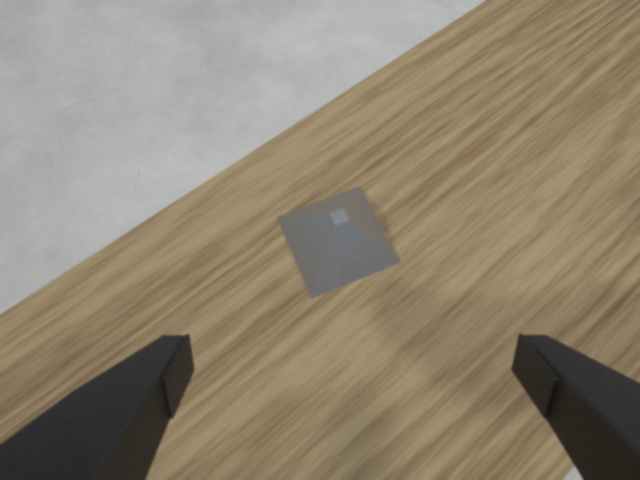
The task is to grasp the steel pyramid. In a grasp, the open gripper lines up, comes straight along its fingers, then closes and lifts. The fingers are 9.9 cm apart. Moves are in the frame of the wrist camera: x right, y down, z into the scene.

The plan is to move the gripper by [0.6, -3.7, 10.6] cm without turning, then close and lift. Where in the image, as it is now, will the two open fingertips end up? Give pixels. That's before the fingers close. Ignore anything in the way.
[261, 235] and [433, 235]

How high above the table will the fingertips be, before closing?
1.2 cm

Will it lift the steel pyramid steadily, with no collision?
No.

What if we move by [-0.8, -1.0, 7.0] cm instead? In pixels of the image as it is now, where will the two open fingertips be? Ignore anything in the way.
[222, 289] and [426, 289]
